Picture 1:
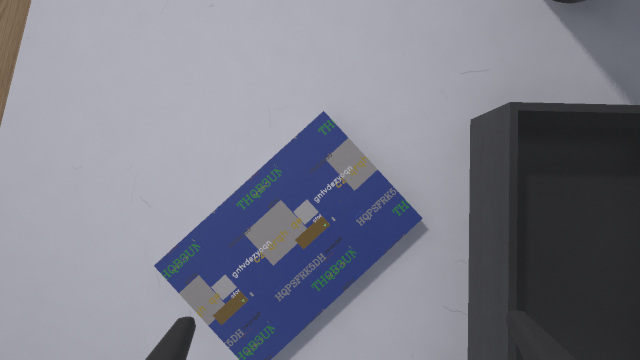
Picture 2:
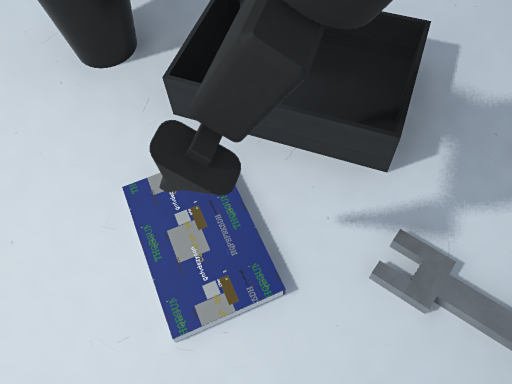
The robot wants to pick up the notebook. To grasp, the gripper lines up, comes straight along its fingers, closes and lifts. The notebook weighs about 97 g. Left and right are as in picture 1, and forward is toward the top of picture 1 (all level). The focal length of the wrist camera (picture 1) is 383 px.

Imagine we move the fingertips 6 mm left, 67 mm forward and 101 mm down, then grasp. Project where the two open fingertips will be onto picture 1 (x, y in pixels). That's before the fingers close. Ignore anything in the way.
(243, 135) and (404, 133)

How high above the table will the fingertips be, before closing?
19 mm

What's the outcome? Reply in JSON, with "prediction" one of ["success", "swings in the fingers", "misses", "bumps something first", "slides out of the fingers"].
{"prediction": "misses"}
